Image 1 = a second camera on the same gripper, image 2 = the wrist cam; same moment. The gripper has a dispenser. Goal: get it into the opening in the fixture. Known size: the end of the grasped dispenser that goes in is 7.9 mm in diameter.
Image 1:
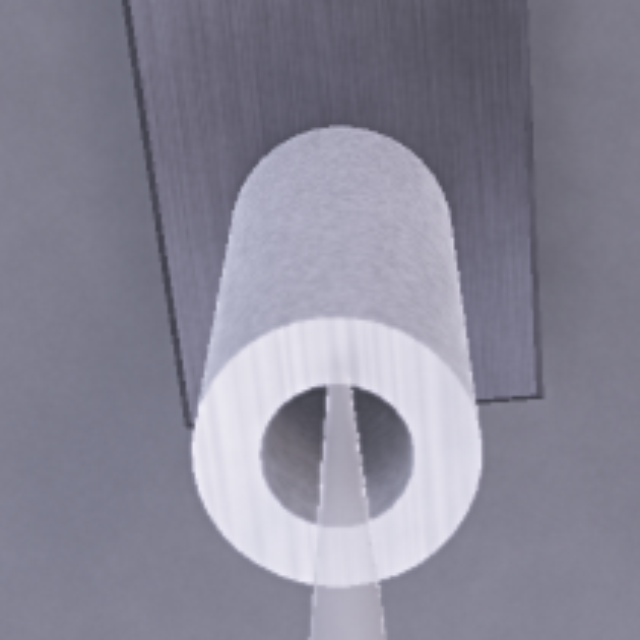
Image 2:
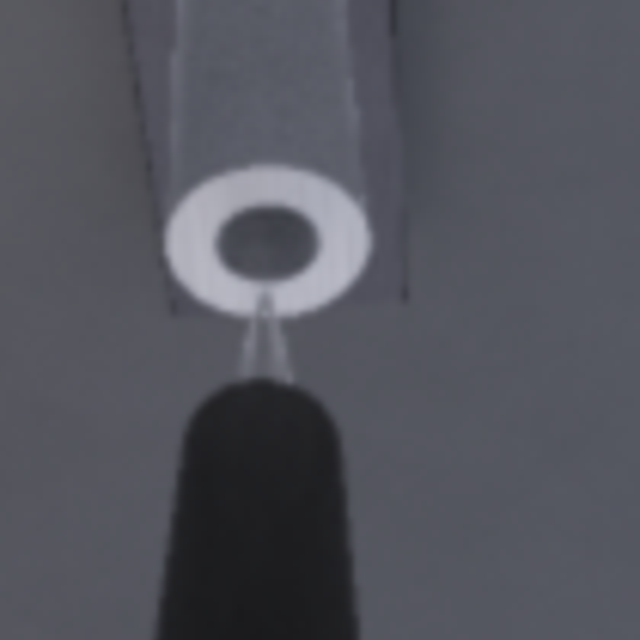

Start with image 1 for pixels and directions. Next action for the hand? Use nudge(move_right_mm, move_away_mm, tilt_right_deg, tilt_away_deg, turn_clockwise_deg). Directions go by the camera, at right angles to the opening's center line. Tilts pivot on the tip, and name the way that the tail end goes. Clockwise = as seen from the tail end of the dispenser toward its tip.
nudge(0.0, 6.9, -2, -26, 0)
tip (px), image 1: [338, 377]
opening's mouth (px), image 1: [337, 457]
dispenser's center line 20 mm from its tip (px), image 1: [346, 595]
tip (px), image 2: [265, 296]
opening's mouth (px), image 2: [267, 244]
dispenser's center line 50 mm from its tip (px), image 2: [260, 493]
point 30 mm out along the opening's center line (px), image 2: [274, 462]
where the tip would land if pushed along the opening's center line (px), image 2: [265, 289]
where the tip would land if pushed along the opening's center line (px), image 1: [338, 371]
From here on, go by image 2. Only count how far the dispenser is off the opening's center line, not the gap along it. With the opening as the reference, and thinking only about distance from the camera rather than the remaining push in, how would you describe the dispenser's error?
Further from the camera than the target
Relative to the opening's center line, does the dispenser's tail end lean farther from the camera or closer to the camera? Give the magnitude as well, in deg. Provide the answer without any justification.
closer, 26 deg
